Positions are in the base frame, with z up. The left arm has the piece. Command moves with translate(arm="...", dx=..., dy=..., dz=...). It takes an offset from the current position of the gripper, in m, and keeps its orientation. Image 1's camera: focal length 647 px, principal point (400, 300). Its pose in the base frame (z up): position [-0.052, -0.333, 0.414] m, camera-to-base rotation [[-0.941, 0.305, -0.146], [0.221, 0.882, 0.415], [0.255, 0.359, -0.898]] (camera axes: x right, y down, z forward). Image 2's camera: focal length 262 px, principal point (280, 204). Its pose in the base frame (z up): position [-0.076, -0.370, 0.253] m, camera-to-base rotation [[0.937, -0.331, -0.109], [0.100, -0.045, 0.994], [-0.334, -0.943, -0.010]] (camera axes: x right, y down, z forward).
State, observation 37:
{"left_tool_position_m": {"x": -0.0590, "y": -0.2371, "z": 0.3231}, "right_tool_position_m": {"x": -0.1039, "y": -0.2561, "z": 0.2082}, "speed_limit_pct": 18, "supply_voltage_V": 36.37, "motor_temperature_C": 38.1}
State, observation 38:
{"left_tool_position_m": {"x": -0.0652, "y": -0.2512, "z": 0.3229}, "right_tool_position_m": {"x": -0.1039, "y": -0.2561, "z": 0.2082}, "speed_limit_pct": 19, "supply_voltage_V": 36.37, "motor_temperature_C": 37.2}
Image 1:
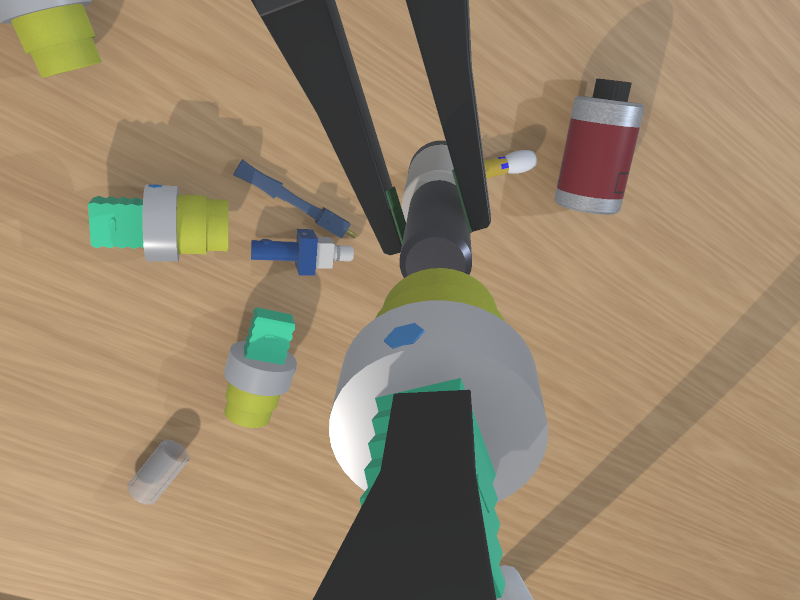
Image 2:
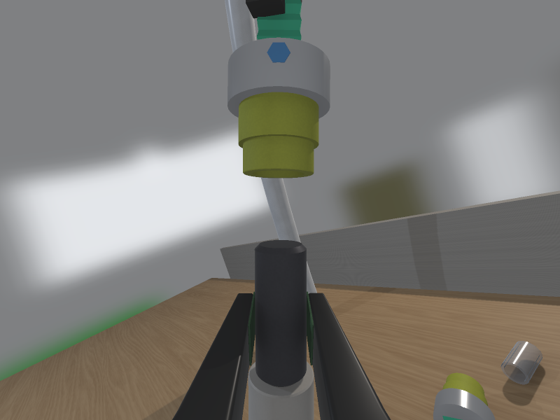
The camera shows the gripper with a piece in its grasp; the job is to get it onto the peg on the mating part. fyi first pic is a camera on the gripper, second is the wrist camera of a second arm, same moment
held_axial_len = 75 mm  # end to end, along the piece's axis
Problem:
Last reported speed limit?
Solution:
19%

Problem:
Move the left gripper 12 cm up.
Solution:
translate(arm="left", dx=0.0000, dy=0.0000, dz=0.1200)
